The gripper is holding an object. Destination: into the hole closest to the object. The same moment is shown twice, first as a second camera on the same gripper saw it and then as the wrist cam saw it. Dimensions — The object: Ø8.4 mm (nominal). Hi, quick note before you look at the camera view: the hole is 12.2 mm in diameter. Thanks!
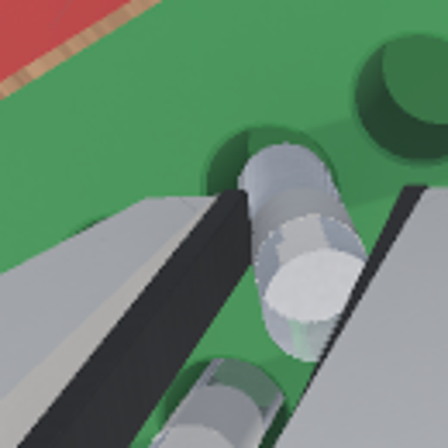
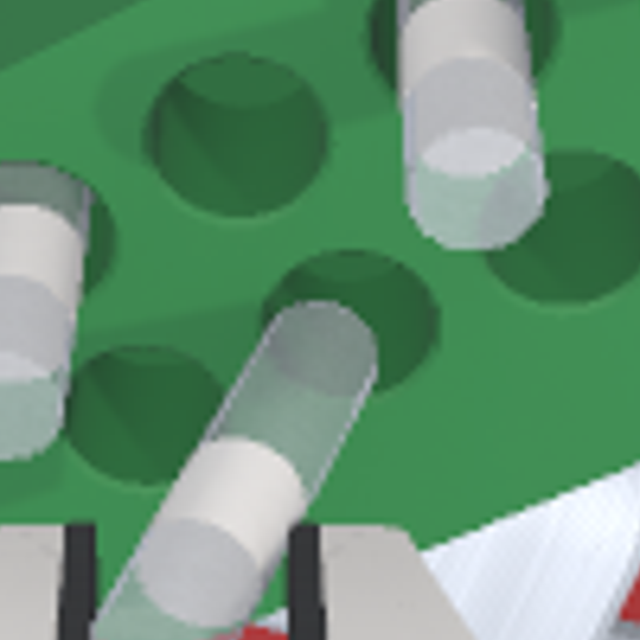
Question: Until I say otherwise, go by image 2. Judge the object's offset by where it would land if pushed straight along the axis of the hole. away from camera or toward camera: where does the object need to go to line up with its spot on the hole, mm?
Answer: toward camera, 0.6 mm
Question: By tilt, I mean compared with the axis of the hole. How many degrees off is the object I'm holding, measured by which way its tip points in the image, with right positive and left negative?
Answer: 17°
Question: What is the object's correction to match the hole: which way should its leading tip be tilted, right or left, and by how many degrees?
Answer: Left, 17 degrees
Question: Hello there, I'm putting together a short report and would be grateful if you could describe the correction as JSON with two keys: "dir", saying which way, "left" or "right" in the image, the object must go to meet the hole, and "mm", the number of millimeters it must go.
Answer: {"dir": "right", "mm": 1.8}
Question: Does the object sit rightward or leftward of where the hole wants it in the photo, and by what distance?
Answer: Leftward, 1.8 mm
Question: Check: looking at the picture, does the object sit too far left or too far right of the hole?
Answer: Too far left
